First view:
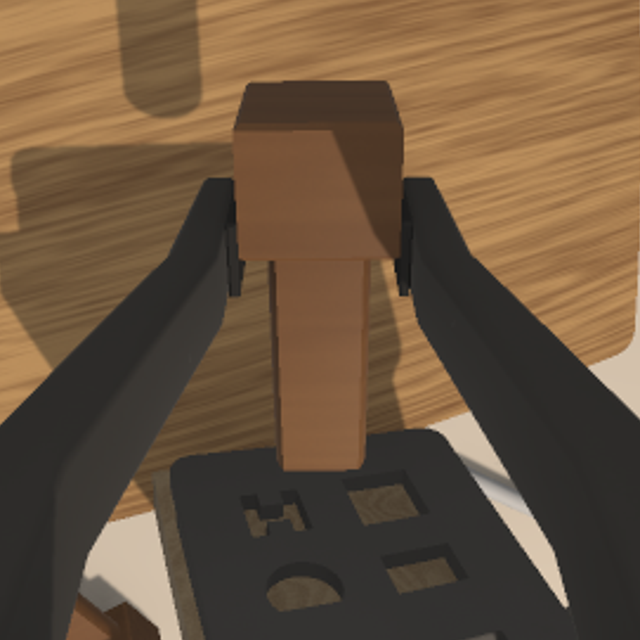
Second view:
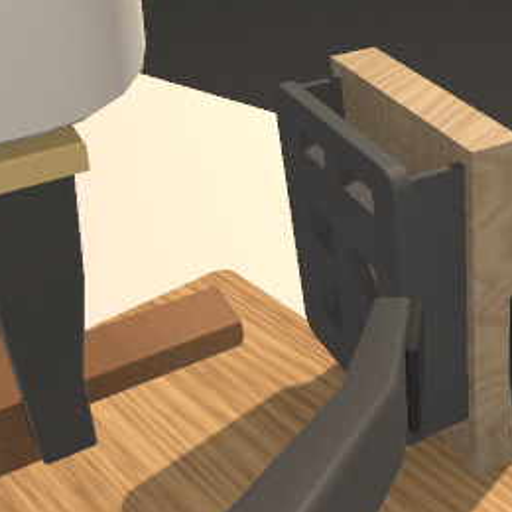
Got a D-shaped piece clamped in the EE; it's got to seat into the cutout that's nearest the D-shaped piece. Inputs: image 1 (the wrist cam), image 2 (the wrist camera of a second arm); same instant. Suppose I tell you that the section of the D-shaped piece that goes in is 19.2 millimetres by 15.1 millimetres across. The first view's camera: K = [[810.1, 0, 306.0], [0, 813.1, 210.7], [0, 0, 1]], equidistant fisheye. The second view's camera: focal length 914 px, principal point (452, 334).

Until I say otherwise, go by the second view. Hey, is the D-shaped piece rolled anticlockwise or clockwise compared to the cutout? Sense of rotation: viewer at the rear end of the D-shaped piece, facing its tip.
clockwise

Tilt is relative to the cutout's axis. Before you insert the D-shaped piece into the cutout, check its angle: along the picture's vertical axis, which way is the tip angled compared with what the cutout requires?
Up

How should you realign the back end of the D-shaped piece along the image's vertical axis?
Tilt it up

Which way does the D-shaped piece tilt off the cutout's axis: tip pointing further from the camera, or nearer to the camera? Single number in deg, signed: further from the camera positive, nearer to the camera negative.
5

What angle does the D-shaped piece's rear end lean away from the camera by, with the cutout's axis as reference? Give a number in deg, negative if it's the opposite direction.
-5
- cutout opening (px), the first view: (305, 589)
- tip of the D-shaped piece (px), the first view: (320, 455)
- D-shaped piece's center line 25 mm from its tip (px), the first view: (320, 361)
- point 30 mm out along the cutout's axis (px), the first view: (314, 503)
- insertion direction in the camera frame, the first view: [-0.07, 0.93, 0.37]
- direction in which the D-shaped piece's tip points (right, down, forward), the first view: [0.01, 0.91, 0.41]
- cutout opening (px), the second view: (363, 271)
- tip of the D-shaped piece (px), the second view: (229, 315)
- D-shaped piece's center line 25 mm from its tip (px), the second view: (148, 345)
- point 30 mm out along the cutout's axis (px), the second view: (274, 300)
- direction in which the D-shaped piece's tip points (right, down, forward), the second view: [0.80, -0.35, 0.48]
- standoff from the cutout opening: 44 mm
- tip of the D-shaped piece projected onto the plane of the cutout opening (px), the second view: (363, 271)
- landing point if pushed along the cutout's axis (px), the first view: (305, 589)
